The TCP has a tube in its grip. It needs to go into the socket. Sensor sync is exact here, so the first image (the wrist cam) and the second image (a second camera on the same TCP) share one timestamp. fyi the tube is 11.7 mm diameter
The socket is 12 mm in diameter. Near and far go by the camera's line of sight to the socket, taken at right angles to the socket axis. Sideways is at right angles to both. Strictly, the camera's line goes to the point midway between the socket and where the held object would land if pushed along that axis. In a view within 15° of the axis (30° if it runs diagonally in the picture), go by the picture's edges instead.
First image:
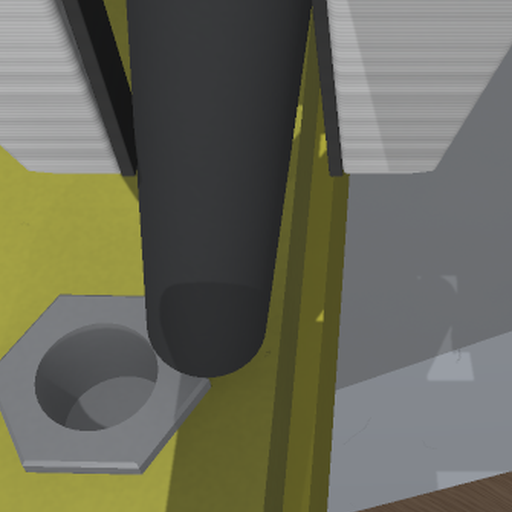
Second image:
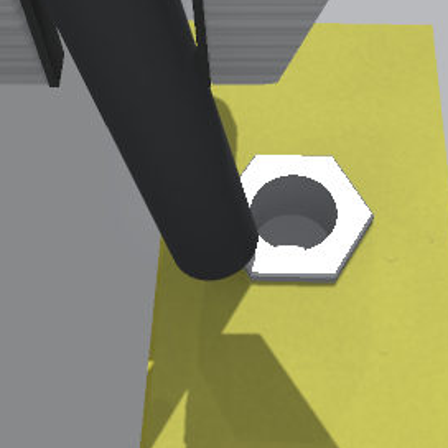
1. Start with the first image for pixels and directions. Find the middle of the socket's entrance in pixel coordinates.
(96, 375)
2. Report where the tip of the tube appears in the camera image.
(207, 323)
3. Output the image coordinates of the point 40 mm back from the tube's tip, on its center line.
(216, 74)
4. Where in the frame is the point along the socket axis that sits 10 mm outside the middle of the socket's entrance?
(71, 323)
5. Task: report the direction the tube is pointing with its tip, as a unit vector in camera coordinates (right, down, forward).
[-0.17, 0.46, 0.87]
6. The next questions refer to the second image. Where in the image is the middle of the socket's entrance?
(293, 211)
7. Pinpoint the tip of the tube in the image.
(214, 241)
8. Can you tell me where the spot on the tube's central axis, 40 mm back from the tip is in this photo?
(123, 20)
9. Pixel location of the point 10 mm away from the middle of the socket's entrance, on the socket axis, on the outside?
(296, 172)
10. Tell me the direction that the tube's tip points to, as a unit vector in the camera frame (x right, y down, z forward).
[0.17, 0.59, 0.79]
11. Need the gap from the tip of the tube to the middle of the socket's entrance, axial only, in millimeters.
1 mm
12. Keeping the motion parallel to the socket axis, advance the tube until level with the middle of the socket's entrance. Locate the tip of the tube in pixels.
(215, 245)
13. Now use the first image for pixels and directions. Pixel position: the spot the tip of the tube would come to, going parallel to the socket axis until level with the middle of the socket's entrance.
(209, 329)
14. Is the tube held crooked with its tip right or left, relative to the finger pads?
left
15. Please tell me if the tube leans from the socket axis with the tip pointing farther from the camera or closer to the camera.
farther
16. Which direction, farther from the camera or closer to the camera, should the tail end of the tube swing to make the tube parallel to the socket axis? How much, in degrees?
farther, 8.2°
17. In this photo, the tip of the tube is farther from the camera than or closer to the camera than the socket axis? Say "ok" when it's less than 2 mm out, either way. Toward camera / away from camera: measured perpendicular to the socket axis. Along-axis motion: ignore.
ok
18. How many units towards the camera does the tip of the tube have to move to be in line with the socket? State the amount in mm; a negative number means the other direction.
0
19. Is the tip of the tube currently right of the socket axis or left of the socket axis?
right
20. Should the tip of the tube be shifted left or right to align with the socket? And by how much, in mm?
left, 12 mm
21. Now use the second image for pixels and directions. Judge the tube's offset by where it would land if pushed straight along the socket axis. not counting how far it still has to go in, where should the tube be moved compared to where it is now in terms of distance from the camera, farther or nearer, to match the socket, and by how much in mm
farther, 5 mm
